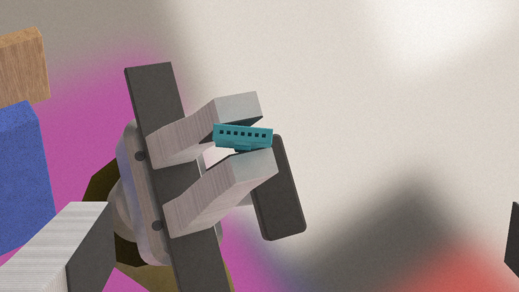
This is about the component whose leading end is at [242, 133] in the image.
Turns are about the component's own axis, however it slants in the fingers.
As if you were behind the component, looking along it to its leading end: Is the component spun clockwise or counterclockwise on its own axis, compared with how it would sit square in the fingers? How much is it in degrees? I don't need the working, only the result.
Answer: 20° counterclockwise
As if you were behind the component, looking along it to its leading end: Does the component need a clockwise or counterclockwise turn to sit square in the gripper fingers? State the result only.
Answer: Clockwise
